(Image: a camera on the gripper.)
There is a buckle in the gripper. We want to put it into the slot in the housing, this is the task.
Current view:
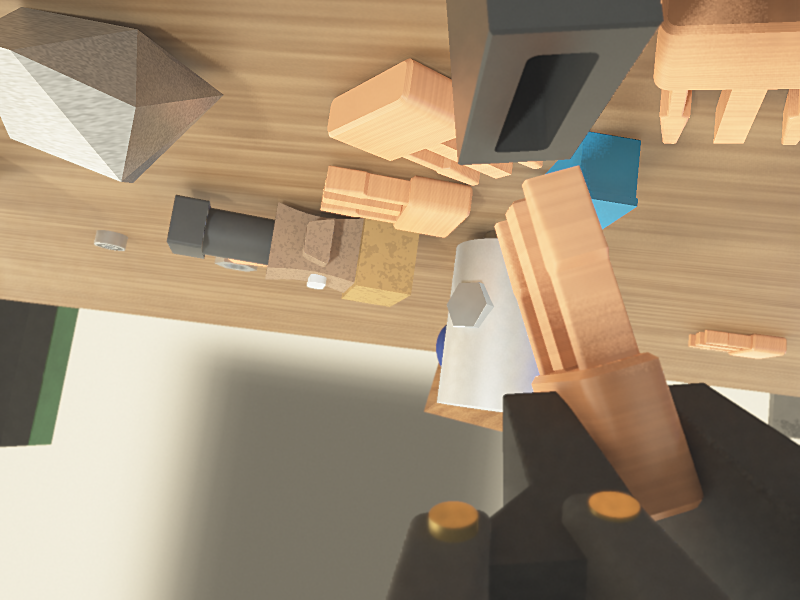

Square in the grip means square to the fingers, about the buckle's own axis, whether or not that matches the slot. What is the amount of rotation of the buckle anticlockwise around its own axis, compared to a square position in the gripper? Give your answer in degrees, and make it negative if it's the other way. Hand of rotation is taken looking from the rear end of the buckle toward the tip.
0
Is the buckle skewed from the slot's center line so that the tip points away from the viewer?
no
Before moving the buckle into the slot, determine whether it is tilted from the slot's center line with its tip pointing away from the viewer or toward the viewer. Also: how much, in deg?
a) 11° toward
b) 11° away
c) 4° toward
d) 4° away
c
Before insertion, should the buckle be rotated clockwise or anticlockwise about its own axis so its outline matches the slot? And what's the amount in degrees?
1° anticlockwise
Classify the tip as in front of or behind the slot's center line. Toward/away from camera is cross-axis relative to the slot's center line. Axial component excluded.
behind
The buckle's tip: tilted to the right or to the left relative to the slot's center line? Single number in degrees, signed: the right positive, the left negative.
-12
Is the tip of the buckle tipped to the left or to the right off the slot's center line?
left
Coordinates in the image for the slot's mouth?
(539, 110)
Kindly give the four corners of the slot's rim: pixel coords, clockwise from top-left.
(528, 55), (602, 51), (547, 150), (493, 153)
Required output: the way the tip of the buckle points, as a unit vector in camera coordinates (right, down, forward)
[-0.27, -0.96, 0.11]
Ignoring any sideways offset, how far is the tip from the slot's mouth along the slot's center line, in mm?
7.7 mm
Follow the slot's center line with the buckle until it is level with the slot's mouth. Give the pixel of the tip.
(527, 151)
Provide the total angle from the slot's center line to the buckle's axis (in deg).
13
